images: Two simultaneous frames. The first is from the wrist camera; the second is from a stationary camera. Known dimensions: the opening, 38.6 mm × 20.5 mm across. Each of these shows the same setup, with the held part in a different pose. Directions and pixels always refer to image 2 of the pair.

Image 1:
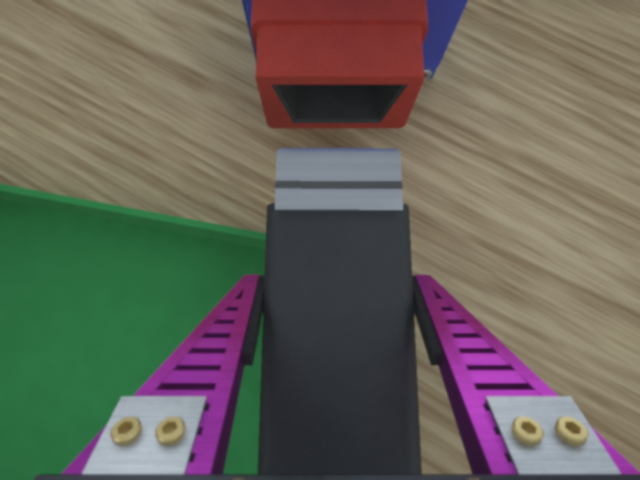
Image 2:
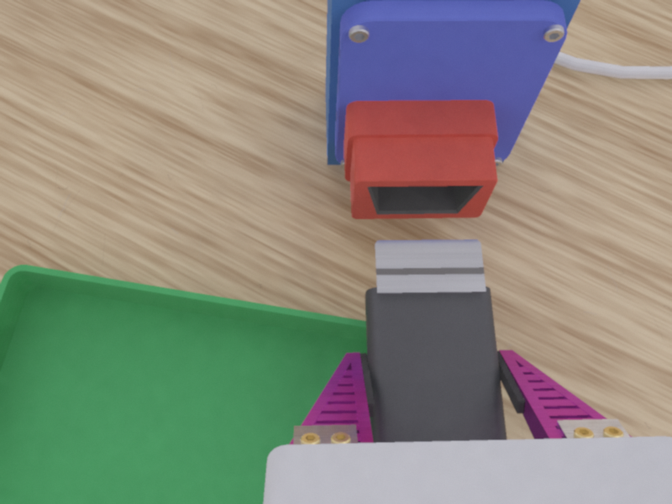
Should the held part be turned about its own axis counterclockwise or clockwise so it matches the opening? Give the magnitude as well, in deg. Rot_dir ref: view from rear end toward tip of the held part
0.0°

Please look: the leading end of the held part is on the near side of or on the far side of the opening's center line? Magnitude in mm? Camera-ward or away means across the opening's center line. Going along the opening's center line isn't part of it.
near side, 0.1 mm
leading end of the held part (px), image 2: (423, 250)
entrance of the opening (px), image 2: (421, 200)

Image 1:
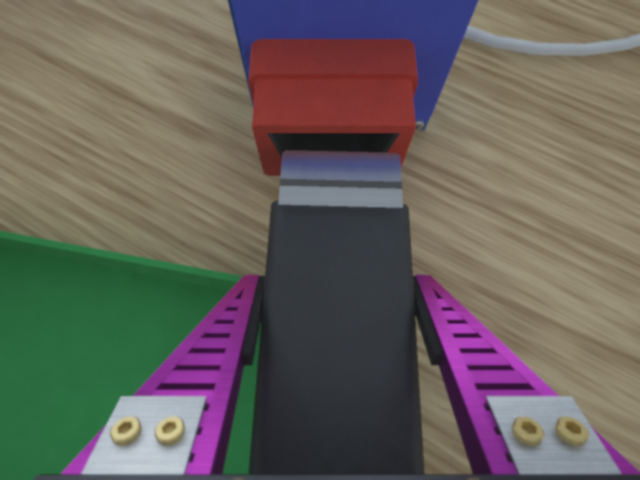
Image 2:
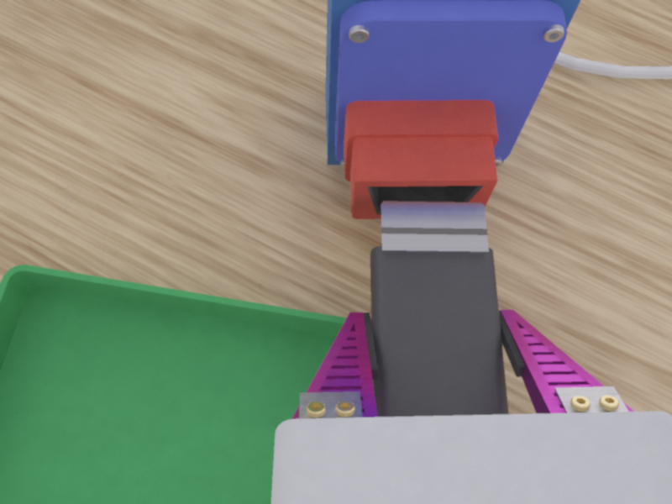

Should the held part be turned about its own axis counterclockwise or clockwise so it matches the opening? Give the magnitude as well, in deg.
0.0°

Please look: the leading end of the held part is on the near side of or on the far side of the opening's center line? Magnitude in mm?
far side, 0.5 mm
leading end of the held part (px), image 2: (428, 213)
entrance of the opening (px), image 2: (421, 200)

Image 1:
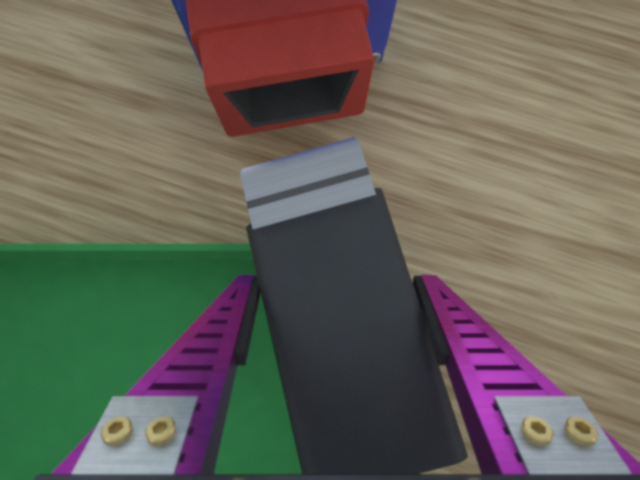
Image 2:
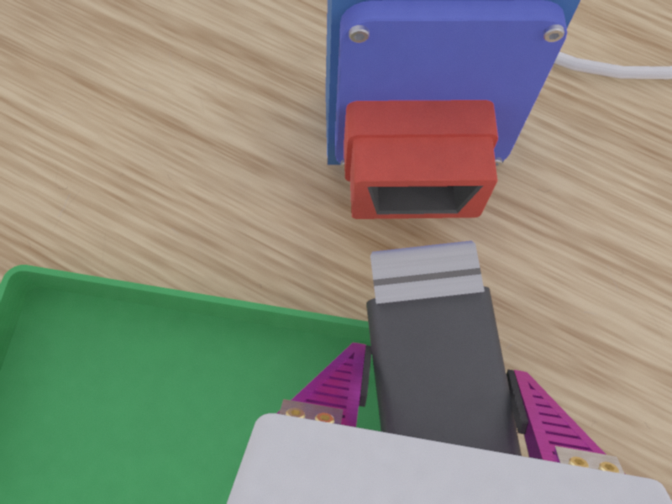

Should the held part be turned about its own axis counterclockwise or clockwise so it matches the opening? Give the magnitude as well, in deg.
clockwise, 5.2°

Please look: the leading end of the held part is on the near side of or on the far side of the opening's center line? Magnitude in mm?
far side, 2.4 mm
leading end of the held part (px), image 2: (421, 256)
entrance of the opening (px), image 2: (421, 200)
